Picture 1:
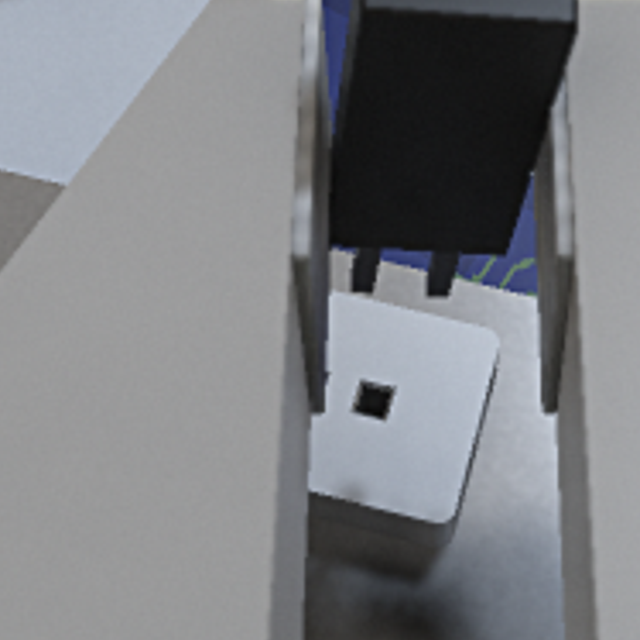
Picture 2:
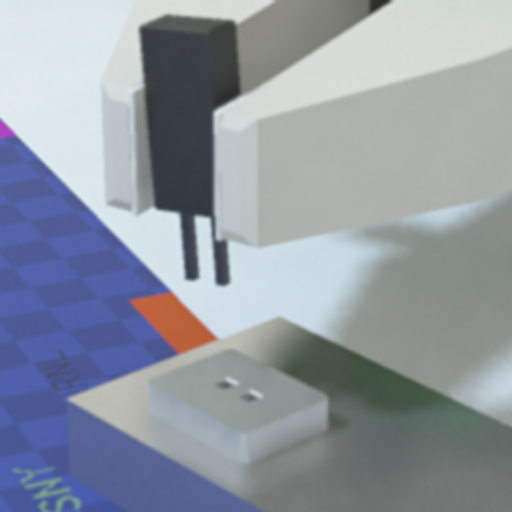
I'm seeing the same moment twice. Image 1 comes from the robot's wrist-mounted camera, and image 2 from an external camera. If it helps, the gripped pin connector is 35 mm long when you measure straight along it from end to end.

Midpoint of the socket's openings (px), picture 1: (340, 391)
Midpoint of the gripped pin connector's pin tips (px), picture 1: (399, 285)
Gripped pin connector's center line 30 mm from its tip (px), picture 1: (456, 30)
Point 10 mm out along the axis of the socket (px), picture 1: (337, 329)
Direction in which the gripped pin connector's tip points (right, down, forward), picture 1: [-0.12, 0.54, 0.83]
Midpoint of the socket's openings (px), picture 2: (237, 389)
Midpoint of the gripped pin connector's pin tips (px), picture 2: (207, 281)
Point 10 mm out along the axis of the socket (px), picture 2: (236, 323)
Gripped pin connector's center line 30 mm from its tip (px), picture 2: (190, 63)
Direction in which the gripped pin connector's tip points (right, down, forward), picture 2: [0.11, 0.90, 0.43]
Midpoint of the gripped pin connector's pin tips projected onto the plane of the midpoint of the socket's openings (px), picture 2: (209, 383)
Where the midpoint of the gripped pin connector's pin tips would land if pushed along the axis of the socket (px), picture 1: (398, 385)

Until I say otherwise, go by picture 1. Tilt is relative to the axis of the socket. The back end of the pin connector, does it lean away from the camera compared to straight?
No

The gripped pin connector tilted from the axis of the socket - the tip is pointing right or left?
Left

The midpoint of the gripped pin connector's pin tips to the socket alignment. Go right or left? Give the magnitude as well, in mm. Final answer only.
Left, 4 mm

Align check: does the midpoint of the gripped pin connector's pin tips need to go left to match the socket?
Yes

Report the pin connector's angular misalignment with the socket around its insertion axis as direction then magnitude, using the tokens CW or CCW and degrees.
CCW 15

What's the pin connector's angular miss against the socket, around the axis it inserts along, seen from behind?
15 degrees counterclockwise

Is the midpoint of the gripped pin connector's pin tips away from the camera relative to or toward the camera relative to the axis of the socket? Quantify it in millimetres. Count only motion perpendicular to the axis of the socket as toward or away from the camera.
0 mm

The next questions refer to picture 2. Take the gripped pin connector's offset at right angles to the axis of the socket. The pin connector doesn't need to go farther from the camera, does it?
No, it doesn't.
